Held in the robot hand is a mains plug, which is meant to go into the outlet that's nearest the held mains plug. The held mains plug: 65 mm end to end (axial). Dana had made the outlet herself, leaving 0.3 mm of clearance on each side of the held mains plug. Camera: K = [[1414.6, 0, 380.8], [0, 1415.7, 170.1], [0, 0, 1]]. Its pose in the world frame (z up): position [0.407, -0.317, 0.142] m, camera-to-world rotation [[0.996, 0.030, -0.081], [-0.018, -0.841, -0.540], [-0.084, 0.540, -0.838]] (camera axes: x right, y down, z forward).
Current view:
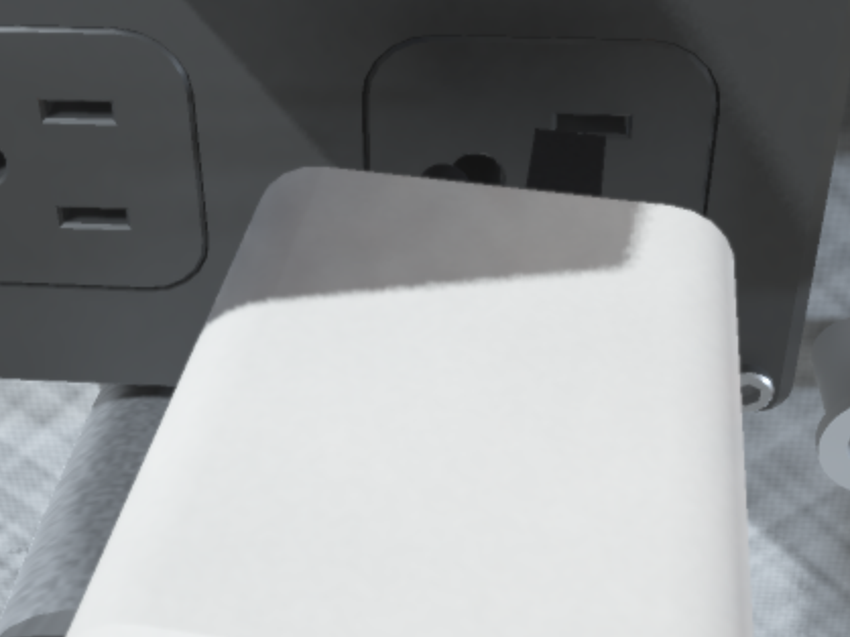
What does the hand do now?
Swing the mains plug's rear end 5.2° right, pivoting on its leading end. Turn it 2.1° counterclockwise, as seen from its rear end. Shift the mains plug 2.6 mm right and 4.0 mm away from the camera. Then guide it straight in.
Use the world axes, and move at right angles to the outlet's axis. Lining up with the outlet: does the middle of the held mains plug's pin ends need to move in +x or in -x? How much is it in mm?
2.7 mm +x
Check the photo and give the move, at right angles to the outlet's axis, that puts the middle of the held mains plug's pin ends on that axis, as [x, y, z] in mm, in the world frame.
[2.7, -3.9, 0.0]
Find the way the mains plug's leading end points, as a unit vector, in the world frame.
[0.09, 0.00, -1.00]
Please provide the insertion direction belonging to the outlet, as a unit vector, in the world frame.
[0.00, 0.00, -1.00]
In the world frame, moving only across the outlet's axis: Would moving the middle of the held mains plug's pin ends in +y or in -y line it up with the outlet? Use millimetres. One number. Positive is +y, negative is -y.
-3.9
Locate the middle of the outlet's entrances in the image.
(535,180)
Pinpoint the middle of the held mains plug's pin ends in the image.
(508,189)
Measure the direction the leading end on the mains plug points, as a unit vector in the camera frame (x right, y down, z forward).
[0.17, -0.53, 0.83]
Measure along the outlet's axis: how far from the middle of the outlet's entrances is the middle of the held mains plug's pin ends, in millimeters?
7.7 mm
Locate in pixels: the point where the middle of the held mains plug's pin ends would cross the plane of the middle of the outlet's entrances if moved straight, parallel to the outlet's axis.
(509,145)
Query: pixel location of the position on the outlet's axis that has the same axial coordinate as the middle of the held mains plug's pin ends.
(535,225)
